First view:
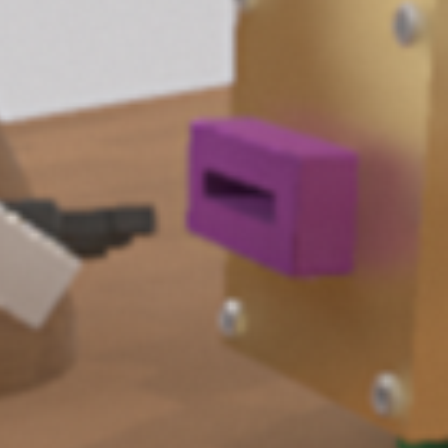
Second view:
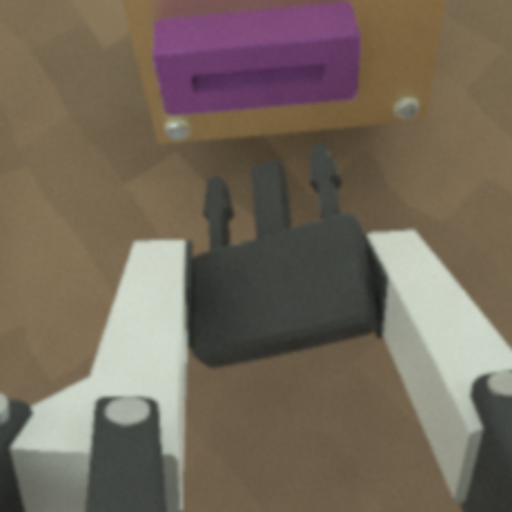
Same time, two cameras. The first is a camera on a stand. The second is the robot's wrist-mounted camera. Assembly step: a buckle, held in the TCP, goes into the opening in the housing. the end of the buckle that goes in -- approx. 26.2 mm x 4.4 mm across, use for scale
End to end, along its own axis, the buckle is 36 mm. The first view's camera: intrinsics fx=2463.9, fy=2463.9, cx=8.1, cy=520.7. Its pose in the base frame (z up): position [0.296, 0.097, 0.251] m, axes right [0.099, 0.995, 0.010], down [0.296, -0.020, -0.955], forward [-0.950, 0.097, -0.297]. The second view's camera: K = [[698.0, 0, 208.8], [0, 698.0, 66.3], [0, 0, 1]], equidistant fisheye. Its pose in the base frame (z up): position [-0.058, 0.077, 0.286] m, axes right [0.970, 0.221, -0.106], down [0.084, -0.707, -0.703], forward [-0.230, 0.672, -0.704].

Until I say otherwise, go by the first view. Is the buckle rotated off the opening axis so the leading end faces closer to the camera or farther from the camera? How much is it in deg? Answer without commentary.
0°
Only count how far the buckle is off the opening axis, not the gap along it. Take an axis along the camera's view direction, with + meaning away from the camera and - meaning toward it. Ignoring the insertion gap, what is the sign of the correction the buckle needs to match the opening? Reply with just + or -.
-
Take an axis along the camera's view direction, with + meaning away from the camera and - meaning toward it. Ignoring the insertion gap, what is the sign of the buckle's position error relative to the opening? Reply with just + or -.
+
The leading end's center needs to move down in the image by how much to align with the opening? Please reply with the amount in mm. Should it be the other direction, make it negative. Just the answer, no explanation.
-5
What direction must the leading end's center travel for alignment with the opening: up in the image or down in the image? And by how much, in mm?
up, 5 mm
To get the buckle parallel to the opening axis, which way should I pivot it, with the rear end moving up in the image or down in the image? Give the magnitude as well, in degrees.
0°
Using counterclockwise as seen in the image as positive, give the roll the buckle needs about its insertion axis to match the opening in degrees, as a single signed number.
-20
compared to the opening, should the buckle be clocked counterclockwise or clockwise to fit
clockwise
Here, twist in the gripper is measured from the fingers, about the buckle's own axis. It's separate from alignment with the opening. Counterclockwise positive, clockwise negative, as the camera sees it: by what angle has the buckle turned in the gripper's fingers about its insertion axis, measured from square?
26°
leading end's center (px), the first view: [127, 232]
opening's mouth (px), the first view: [238, 196]
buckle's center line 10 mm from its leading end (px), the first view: [67, 236]
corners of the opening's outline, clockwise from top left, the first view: [203, 166], [276, 193], [275, 227], [202, 198]
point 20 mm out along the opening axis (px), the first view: [119, 202]
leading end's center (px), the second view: [268, 167]
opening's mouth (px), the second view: [259, 78]
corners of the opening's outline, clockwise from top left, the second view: [190, 75], [326, 63], [326, 81], [193, 93]
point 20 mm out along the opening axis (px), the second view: [267, 158]
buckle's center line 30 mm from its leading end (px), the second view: [281, 314]
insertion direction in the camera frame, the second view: [-0.02, -0.71, 0.71]
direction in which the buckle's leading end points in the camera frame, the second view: [-0.02, -0.71, 0.71]
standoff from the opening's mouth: 19 mm
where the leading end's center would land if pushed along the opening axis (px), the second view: [261, 94]
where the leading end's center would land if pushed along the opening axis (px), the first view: [237, 226]
